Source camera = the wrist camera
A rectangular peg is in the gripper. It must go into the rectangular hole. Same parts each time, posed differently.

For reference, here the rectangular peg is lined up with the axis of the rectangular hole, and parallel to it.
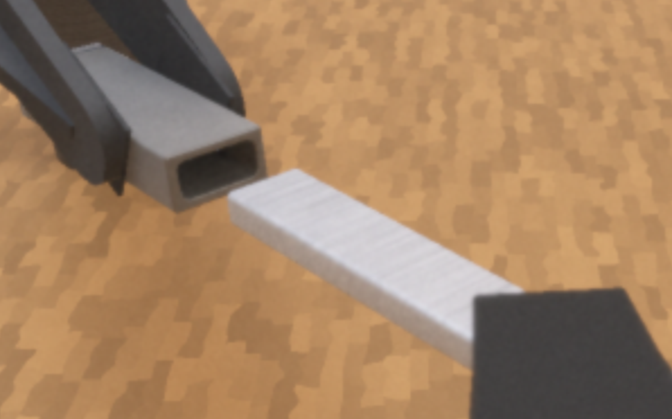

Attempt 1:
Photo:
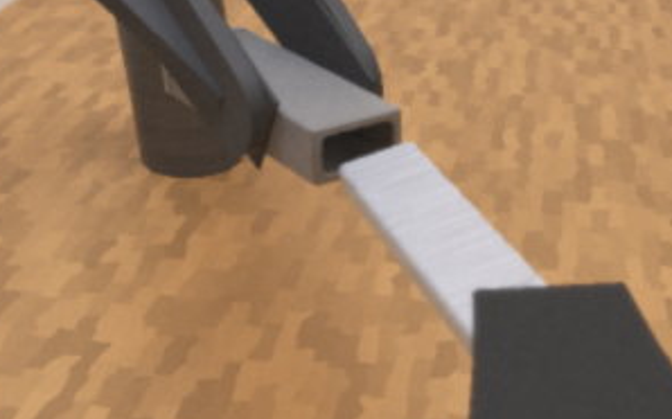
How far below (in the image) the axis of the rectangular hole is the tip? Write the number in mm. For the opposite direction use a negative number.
1
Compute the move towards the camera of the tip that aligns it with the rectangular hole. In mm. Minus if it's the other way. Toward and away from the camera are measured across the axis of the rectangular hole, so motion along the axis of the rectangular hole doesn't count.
1
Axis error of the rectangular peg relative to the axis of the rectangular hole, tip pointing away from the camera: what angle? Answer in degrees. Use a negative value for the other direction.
12
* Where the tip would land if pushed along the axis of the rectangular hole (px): (359, 156)

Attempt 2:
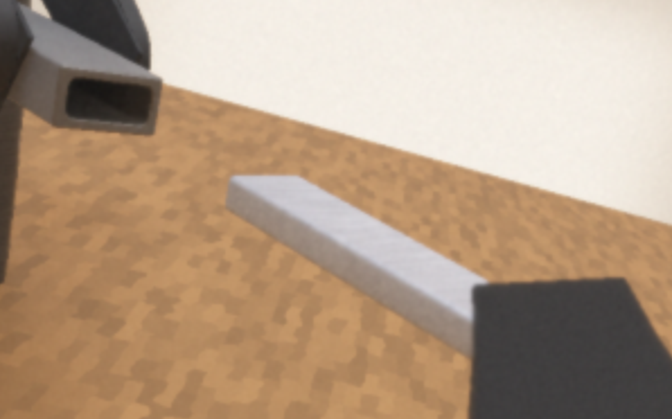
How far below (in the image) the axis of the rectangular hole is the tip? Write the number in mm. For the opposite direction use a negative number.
0
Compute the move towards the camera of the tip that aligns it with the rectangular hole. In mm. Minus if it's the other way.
10
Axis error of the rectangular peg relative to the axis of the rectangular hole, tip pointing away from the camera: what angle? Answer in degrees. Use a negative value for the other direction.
0
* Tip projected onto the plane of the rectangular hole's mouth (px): (161, 134)

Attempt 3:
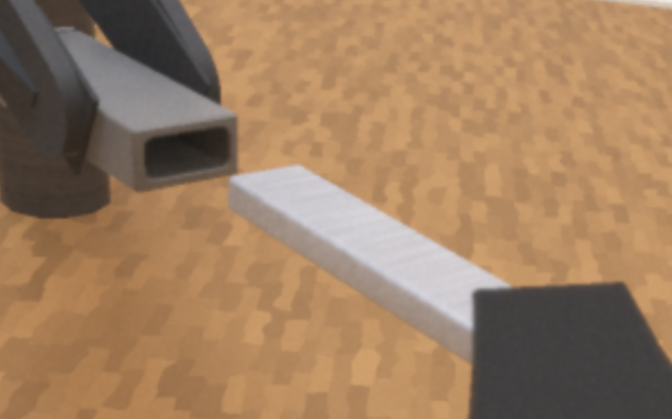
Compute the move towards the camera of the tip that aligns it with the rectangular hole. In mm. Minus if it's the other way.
7
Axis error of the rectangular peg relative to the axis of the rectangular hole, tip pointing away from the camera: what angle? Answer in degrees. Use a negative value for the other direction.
-1
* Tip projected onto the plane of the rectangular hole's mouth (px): (231, 167)
